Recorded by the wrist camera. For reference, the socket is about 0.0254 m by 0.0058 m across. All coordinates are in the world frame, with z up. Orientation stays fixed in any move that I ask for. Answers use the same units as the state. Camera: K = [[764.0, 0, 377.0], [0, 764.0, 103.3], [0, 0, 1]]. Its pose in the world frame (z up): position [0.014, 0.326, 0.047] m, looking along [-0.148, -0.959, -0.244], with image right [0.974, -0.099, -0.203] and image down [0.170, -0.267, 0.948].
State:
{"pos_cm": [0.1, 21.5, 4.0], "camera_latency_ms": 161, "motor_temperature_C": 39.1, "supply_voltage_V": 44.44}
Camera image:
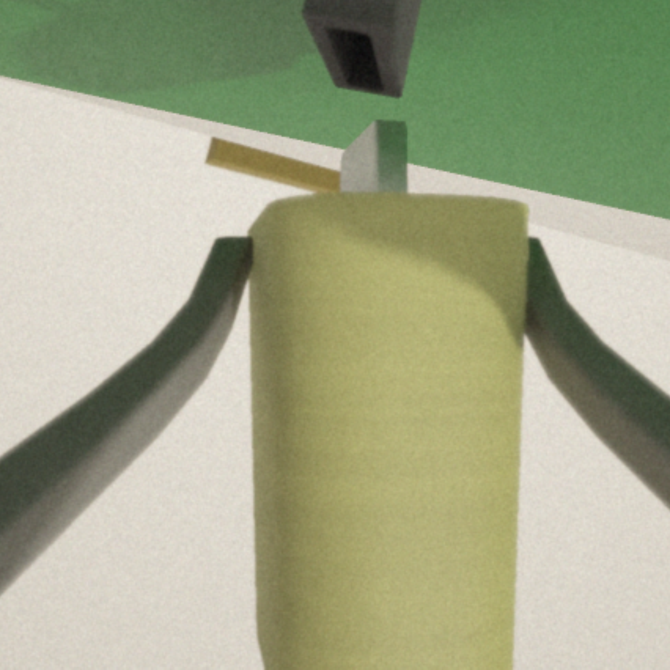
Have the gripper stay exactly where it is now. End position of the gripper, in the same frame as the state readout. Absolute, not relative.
[0.1, 21.5, 4.0]
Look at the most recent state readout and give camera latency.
161 ms
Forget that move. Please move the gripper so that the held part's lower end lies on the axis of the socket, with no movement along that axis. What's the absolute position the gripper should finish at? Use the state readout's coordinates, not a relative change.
[-0.1, 22.6, 4.0]
